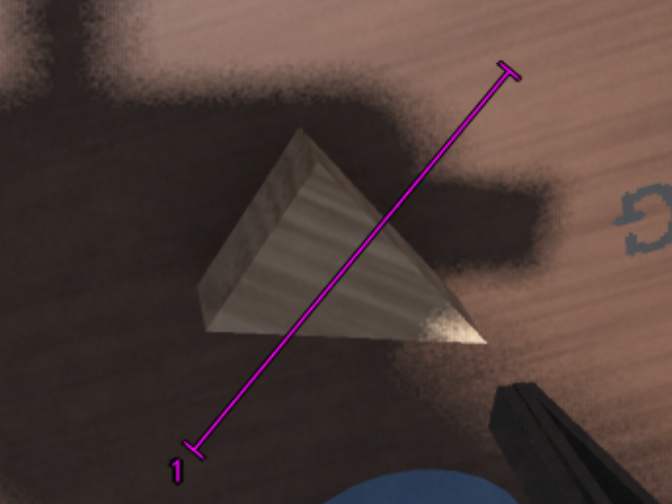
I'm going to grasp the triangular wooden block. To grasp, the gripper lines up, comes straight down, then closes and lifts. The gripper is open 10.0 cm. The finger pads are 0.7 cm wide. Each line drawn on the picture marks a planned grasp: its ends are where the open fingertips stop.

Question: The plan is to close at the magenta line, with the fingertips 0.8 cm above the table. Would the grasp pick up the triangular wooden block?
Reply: Yes.
